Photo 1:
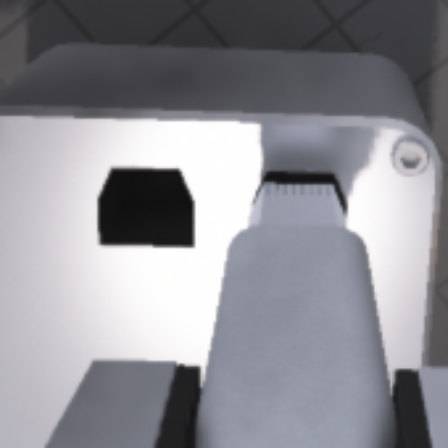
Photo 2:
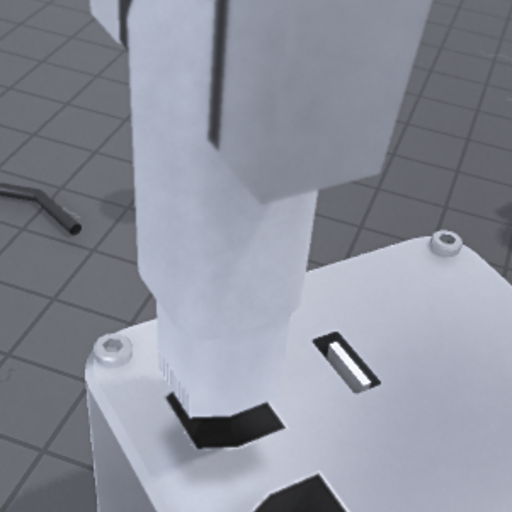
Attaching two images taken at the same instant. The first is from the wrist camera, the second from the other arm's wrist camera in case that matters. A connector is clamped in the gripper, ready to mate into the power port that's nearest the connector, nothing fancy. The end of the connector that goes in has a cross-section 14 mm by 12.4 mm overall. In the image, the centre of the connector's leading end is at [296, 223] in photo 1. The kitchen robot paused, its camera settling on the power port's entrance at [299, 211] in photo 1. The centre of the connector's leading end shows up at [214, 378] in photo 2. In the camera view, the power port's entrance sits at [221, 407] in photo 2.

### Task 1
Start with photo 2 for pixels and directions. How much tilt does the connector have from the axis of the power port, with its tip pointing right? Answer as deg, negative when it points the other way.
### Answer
1
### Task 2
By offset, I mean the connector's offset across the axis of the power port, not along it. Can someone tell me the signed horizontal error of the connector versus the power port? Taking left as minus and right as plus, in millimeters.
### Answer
-1.3 mm
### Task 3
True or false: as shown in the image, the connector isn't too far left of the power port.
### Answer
False
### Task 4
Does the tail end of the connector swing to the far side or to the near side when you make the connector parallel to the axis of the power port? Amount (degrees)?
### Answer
Near side, 1°
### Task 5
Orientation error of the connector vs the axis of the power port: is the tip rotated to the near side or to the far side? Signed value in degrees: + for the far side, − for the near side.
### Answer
-1
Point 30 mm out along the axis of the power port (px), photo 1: [294, 323]
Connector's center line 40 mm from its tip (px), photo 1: [295, 407]
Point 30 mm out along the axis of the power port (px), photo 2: [235, 243]
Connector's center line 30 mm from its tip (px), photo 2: [223, 194]
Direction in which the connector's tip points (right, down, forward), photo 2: [-0.07, 0.70, 0.71]
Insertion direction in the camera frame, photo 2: [-0.09, 0.69, 0.72]
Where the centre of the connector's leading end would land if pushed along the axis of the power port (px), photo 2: [212, 412]
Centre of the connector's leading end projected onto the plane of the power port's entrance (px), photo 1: [297, 201]
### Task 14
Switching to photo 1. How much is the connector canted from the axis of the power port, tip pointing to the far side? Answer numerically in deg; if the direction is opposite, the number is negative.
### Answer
0
